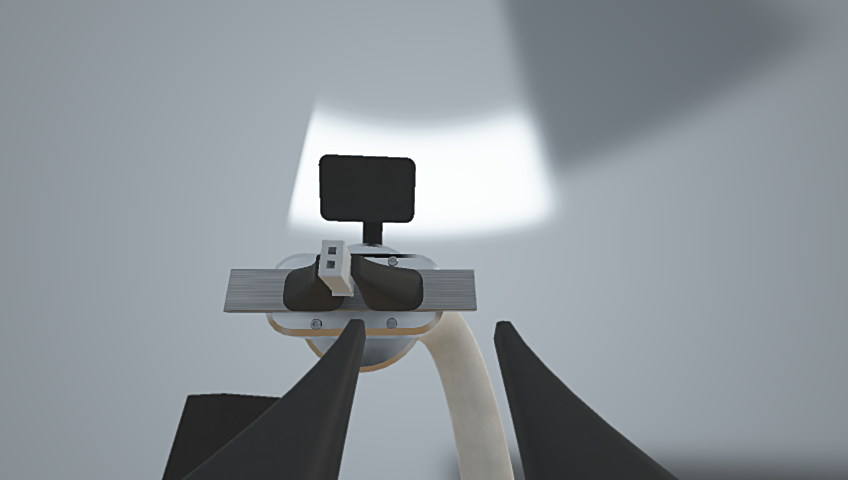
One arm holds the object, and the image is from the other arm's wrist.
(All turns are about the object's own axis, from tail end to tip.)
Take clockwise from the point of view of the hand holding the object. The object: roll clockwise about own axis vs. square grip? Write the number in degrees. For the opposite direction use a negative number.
-1
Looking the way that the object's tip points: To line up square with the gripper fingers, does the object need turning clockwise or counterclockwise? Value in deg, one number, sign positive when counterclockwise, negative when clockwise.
-1
